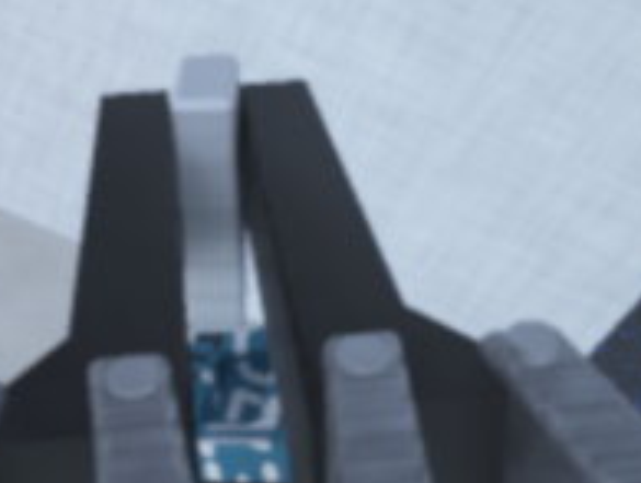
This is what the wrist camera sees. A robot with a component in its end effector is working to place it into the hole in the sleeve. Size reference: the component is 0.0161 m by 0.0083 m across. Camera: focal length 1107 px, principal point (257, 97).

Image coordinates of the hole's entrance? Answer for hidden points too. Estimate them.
(236, 379)
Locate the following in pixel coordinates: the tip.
(219, 302)
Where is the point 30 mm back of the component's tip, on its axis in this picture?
(208, 123)
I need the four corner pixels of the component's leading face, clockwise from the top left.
(201, 275), (242, 274), (238, 332), (194, 332)
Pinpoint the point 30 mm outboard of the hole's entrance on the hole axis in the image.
(197, 217)
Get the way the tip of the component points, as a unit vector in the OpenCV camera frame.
[0.03, 0.90, 0.44]
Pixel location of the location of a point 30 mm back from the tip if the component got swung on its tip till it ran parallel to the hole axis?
(177, 126)
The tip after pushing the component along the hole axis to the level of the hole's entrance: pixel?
(238, 379)
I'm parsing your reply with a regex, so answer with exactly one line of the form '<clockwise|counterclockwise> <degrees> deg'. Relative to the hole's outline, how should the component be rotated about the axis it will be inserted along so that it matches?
clockwise 10 deg
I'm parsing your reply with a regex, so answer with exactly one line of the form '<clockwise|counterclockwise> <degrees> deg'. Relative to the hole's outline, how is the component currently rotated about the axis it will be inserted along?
counterclockwise 10 deg
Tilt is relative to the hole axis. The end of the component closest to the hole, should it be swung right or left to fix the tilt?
It should be swung right.
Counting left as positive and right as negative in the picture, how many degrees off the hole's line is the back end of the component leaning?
-8°
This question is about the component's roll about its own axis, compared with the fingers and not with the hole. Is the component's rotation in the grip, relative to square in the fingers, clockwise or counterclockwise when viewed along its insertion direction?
Clockwise
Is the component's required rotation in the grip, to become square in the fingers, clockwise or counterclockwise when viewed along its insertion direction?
Counterclockwise
